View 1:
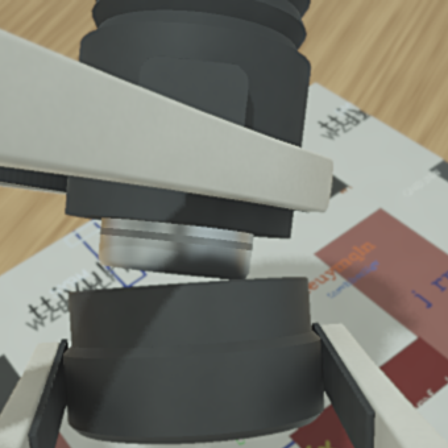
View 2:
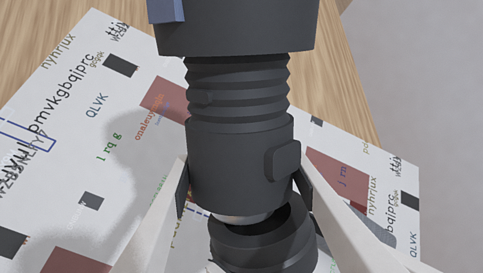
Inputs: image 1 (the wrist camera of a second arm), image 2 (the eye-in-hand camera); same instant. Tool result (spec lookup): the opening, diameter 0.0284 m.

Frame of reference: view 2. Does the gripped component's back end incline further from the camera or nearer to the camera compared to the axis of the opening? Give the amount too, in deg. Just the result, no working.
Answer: further, 3 degrees

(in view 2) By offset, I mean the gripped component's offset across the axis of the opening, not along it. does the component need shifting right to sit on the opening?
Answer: yes

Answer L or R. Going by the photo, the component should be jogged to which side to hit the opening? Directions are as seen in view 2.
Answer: R

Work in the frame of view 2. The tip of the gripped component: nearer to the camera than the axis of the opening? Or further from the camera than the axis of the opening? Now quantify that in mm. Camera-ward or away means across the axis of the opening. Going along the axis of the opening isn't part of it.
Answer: further, 2.3 mm
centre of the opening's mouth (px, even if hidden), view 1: (187, 284)
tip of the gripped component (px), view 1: (172, 272)
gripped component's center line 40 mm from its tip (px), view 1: (196, 48)
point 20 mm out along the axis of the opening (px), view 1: (180, 170)
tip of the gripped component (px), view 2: (242, 206)
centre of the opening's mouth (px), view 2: (256, 212)
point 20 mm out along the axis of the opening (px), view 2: (247, 170)
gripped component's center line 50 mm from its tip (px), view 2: (237, 86)
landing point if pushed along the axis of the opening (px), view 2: (243, 211)
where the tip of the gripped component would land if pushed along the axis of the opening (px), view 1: (173, 285)

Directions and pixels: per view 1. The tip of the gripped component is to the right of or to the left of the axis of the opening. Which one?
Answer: left

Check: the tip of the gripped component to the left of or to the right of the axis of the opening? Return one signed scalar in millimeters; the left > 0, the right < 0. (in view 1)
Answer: +2.5

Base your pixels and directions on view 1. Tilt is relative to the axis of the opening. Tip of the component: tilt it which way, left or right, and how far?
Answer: 10° to the right

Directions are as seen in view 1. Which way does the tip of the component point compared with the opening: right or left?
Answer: Left
